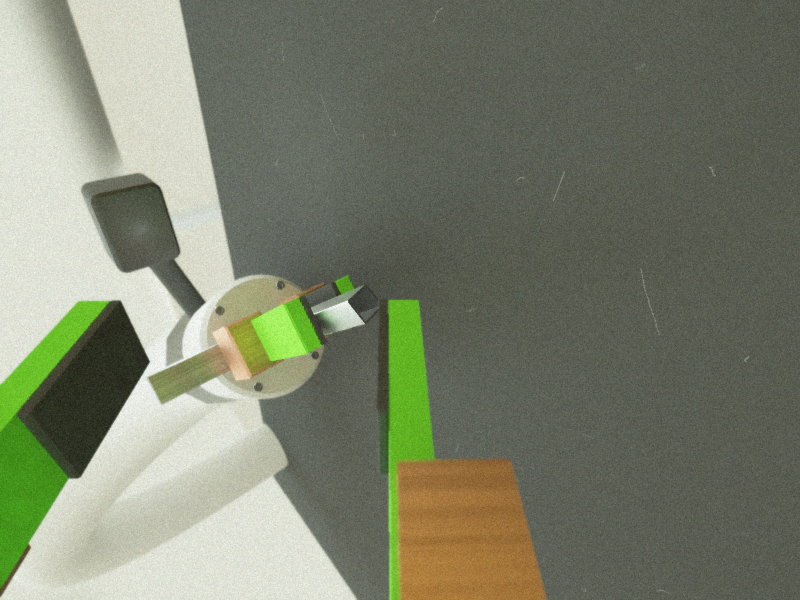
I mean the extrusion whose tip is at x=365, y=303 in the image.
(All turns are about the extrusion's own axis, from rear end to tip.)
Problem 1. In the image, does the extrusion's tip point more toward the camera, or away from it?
Toward
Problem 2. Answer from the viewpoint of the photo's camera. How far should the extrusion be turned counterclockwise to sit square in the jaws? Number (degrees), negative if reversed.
-15
